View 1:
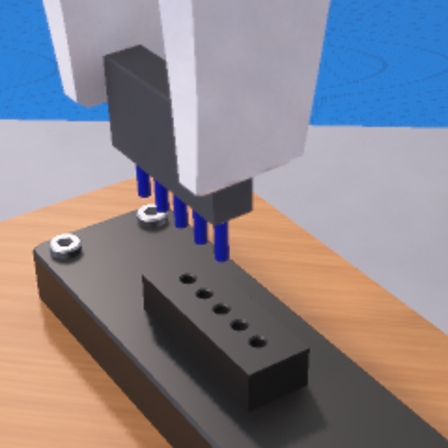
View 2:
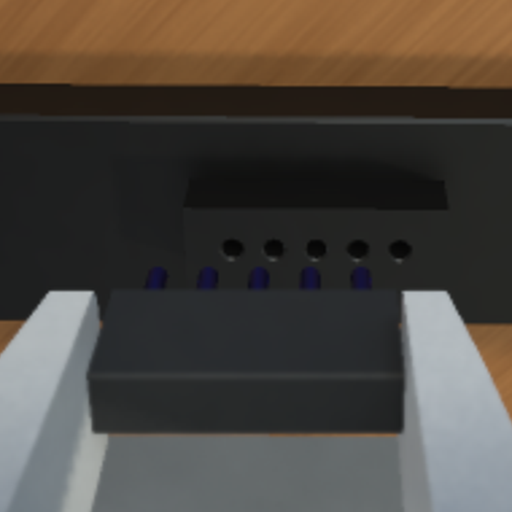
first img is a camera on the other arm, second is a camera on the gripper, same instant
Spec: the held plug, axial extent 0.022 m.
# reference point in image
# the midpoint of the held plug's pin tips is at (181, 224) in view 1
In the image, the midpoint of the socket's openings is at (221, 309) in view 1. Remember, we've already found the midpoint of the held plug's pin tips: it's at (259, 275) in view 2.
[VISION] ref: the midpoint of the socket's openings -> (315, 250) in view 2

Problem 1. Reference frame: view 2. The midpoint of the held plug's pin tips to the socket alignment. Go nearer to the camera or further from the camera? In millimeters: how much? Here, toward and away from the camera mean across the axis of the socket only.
Further, 10 mm
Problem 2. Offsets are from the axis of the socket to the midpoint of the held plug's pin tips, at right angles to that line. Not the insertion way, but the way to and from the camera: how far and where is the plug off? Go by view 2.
10 mm too close to the camera
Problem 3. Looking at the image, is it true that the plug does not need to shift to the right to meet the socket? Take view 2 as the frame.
No
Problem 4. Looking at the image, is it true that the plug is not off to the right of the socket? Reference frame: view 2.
Yes
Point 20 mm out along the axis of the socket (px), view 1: (220, 203)
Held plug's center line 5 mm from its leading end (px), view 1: (179, 194)
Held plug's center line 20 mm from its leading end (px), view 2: (247, 393)
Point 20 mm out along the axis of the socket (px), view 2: (314, 344)
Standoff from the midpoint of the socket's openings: 23 mm
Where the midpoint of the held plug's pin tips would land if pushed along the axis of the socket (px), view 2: (269, 174)
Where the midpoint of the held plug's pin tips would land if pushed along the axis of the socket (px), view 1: (186, 349)
